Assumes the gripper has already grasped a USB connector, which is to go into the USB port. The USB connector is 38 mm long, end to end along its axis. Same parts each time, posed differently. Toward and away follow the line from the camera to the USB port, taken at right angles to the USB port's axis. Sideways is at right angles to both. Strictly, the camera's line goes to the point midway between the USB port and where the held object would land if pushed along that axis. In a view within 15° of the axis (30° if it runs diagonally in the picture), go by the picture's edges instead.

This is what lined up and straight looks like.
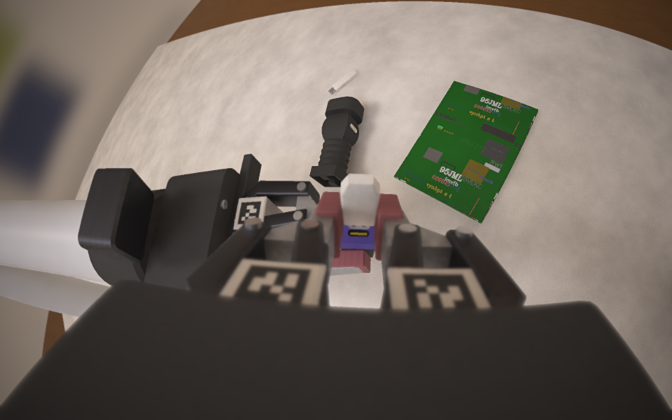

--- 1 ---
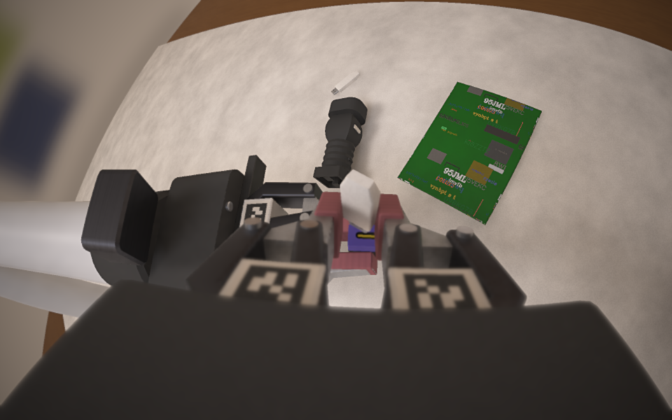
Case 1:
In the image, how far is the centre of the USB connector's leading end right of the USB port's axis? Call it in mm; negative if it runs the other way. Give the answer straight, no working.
-3.2

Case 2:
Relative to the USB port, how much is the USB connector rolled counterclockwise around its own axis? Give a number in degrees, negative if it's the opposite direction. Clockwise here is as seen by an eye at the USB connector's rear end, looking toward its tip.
-29

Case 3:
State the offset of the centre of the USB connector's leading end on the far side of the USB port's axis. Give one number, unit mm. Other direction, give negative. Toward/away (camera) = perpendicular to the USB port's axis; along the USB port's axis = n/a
0.7
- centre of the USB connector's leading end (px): [358, 225]
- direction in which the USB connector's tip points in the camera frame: [0.06, 0.38, 0.92]

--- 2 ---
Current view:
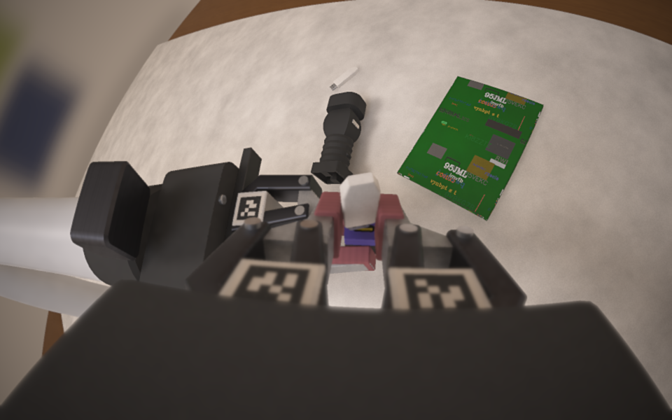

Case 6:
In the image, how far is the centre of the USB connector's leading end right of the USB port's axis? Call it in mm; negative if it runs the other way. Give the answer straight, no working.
-1.9

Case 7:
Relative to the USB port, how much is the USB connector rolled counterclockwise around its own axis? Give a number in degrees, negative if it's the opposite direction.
13

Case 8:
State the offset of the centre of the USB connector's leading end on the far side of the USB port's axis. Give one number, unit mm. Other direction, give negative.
0.0
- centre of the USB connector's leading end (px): [358, 225]
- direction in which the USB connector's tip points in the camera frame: [0.06, 0.38, 0.92]

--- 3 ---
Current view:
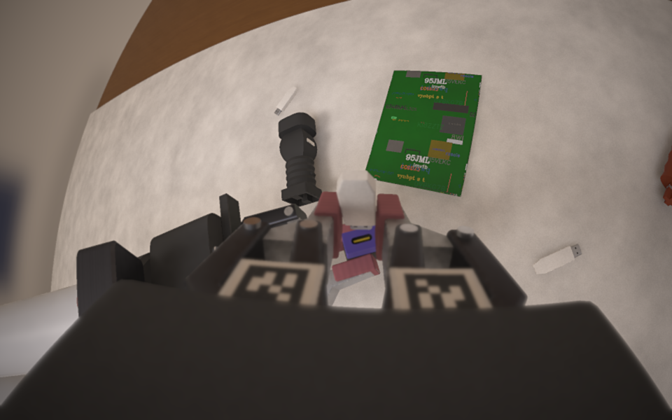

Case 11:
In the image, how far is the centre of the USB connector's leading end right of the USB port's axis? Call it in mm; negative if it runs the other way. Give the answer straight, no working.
-0.5

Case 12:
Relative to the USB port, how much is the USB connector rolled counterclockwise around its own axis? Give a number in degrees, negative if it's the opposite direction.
-18

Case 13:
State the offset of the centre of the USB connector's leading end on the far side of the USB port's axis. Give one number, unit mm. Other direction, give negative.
1.4
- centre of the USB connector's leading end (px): [361, 226]
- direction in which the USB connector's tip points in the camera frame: [0.12, 0.41, 0.90]

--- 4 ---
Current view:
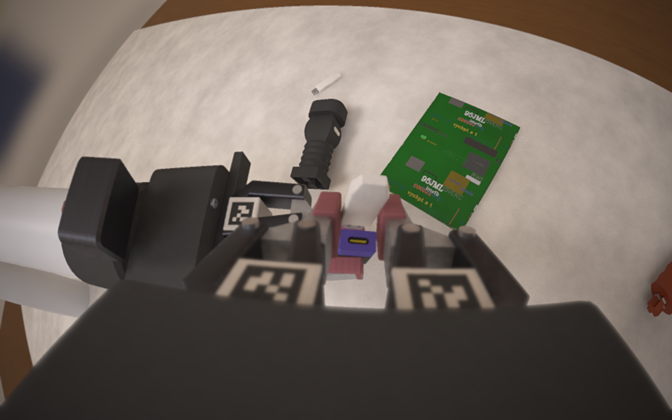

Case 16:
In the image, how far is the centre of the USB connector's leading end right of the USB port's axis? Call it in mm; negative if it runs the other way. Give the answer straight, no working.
-4.5

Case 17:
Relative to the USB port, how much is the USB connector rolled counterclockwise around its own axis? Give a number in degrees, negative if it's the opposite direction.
0

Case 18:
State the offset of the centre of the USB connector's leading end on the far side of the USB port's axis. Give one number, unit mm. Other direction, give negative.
0.9
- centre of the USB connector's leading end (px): [352, 225]
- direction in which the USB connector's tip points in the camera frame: [-0.10, 0.37, 0.92]

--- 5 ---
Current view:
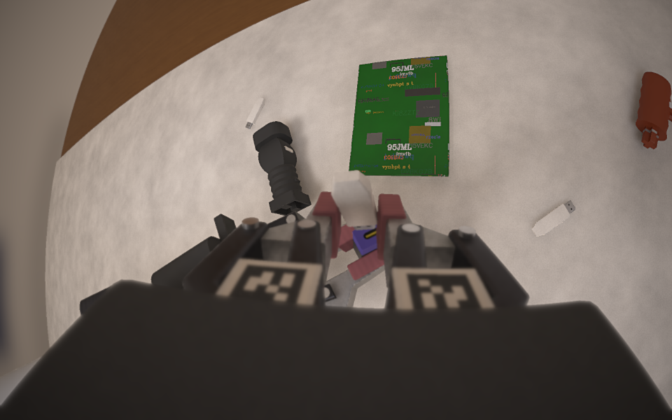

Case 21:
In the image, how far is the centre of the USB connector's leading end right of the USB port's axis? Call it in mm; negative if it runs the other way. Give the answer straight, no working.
-3.5

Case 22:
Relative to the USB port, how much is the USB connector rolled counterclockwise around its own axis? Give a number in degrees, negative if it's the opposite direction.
-26

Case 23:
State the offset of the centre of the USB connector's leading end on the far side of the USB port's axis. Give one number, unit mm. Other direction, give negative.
-0.9
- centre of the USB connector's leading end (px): [364, 226]
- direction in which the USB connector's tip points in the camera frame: [0.21, 0.41, 0.89]
